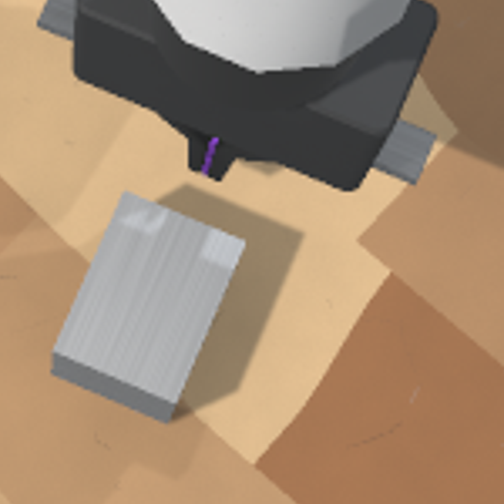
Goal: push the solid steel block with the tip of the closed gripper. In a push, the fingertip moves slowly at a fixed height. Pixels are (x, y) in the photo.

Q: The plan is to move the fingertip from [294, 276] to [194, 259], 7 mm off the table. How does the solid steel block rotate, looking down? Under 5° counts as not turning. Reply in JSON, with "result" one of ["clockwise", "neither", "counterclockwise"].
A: {"result": "counterclockwise"}
